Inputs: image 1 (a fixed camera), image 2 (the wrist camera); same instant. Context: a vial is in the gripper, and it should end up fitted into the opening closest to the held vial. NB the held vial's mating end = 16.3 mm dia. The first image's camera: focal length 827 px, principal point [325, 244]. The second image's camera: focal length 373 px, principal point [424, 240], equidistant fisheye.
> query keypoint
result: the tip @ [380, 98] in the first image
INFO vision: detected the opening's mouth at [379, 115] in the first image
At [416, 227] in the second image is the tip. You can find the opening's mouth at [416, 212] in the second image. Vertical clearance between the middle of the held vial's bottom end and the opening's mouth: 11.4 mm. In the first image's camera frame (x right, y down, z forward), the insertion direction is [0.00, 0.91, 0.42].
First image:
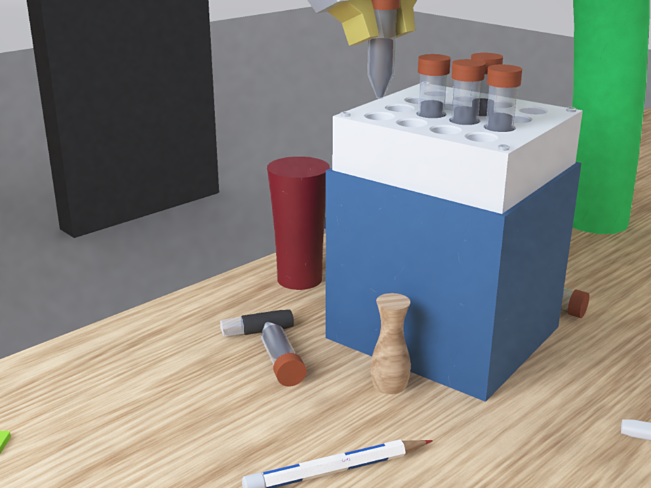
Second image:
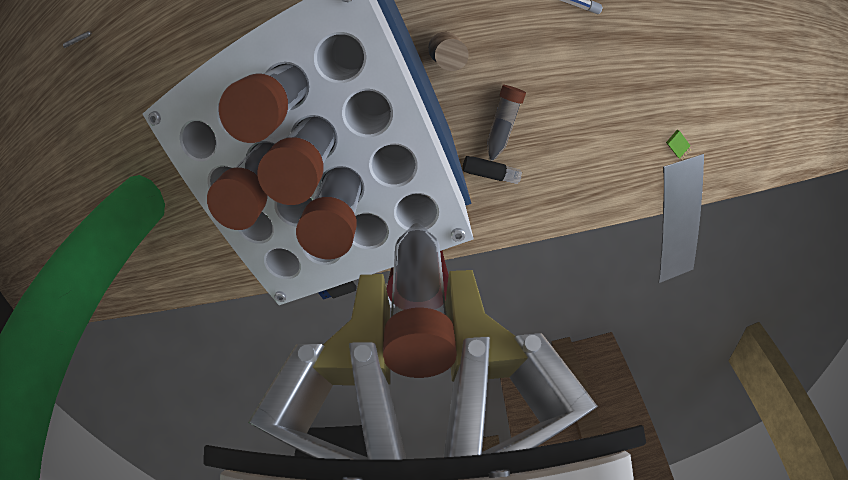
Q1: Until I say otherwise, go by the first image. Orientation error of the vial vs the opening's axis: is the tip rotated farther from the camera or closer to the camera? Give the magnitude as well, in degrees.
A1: 0°
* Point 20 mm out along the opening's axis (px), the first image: [380, 84]
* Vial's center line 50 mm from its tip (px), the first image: [382, 15]
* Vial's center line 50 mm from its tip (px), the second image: [418, 320]
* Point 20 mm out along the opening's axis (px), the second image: [417, 239]
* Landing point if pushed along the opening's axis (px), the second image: [416, 212]
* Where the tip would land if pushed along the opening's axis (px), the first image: [379, 116]
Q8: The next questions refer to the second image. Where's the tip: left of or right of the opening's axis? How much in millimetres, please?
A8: 0.0 mm
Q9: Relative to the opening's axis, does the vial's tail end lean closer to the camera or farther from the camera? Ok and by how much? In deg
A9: 0°
